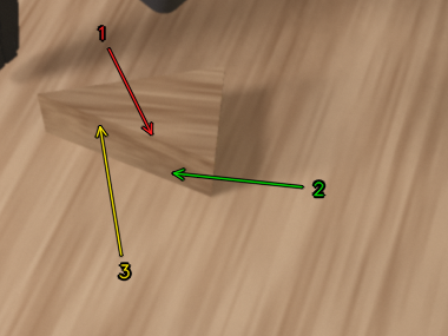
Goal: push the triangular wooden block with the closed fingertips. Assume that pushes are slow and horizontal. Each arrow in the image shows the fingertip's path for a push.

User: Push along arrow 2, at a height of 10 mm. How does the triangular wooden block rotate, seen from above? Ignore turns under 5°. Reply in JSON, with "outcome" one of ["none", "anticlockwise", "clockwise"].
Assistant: {"outcome": "clockwise"}
